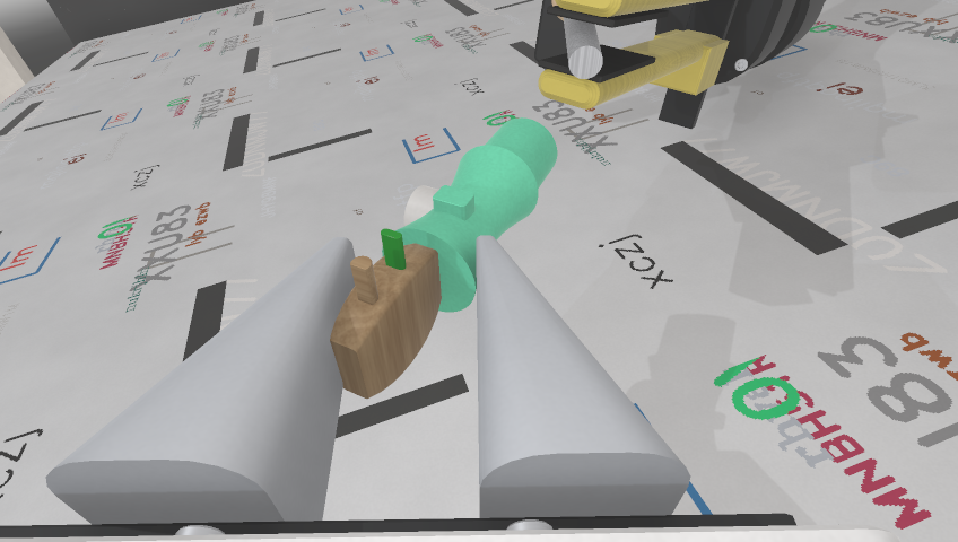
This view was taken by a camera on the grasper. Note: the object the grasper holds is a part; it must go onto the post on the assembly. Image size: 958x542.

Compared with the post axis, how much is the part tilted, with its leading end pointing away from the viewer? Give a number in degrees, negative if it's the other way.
3

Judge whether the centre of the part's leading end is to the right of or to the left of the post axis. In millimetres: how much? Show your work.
Leading end at (526, 148), post at (585, 62)
Gap along the axis ≈ 3.5 mm
Pushed straight on, it lands at (526, 141)
Its miss has a component of 63.7 px to the left
Scale that way ≈ 3.96 px/mm
Offset = 63.7 / 3.96 = 16.1 mm
=> Left, 16.1 mm

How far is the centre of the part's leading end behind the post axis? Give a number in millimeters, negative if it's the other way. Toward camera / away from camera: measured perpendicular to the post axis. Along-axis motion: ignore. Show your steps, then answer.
Leading end at (526, 148), post at (585, 62)
Gap along the axis ≈ 3.5 mm
Pushed straight on, it lands at (526, 141)
Its miss has a component of 71.7 px away from the viewer
Scale that way ≈ 3.65 px/mm
Offset = 71.7 / 3.65 = 19.6 mm
=> 19.6

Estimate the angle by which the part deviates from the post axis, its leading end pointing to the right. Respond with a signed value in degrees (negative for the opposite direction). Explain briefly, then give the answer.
Leading end at (526, 148)
50 mm back along its center line: (435, 262)
If it were straight, that would be at (523, 279)
The difference has a component of 87.7 px to the left
At about 4.89 px/mm, that's 87.7 / 4.89 = 17.9 mm
Its rear end leans asin(17.9 / 50) = 21° that way, so its leading end points to the right
=> 21

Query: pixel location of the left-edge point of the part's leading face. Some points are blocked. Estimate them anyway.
(496, 145)

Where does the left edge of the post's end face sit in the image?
(568, 64)

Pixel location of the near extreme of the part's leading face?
(524, 117)

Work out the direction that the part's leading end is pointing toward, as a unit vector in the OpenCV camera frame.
[0.43, -0.62, 0.66]
